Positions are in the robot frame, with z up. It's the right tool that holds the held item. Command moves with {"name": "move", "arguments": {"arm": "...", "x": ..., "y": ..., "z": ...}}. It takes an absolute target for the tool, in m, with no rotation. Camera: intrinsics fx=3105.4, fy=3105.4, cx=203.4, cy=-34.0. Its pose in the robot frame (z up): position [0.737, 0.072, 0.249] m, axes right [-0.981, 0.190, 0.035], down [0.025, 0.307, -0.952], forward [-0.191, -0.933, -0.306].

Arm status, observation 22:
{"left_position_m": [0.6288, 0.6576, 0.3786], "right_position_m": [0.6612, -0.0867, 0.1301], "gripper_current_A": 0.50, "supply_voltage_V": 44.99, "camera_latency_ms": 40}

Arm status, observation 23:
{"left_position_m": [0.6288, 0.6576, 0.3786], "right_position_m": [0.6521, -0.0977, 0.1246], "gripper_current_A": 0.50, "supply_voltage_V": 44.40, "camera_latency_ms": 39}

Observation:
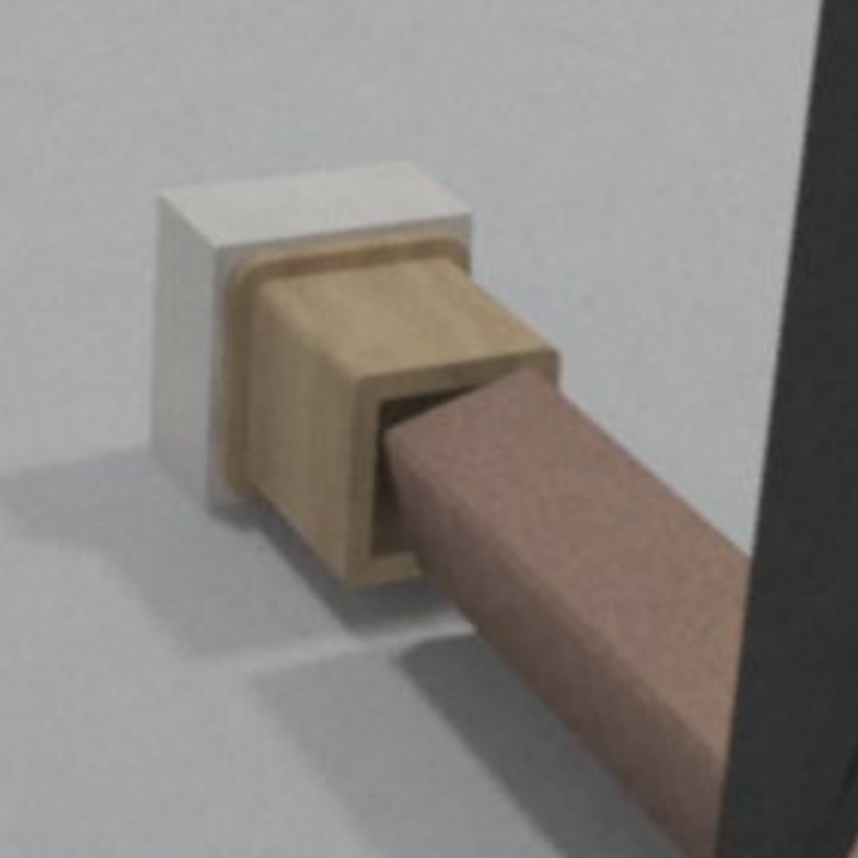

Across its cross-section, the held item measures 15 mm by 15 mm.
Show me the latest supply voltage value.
44.40 V

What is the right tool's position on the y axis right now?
-0.0977 m

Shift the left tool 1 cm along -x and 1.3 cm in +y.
{"name": "move", "arguments": {"arm": "left", "x": 0.6188, "y": 0.6706, "z": 0.3786}}

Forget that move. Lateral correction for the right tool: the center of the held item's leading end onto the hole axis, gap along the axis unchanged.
{"name": "move", "arguments": {"arm": "right", "x": 0.6522, "y": -0.0977, "z": 0.1229}}
